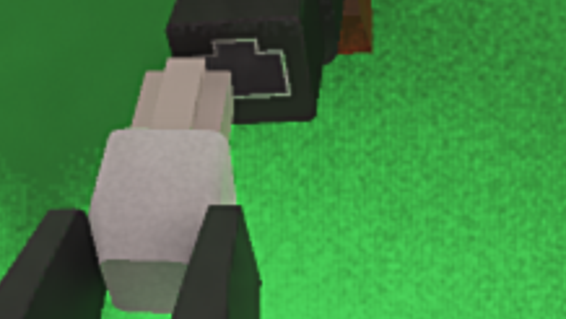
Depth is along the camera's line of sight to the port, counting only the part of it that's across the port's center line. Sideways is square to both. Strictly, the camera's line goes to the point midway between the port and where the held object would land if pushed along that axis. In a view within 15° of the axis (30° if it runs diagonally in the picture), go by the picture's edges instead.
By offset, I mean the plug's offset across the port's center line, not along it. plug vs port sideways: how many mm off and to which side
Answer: 6 mm, left
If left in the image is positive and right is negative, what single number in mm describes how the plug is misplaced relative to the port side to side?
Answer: +6 mm
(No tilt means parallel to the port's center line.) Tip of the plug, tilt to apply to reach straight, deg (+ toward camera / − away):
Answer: -2.5°
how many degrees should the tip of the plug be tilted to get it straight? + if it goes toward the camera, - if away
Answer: -2.5°
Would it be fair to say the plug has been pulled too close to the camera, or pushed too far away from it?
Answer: pushed
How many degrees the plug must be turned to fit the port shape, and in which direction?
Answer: 6.2° counterclockwise
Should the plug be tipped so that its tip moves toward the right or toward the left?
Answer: Its tip should move toward the right.
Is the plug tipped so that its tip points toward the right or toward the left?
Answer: Its tip points toward the left.
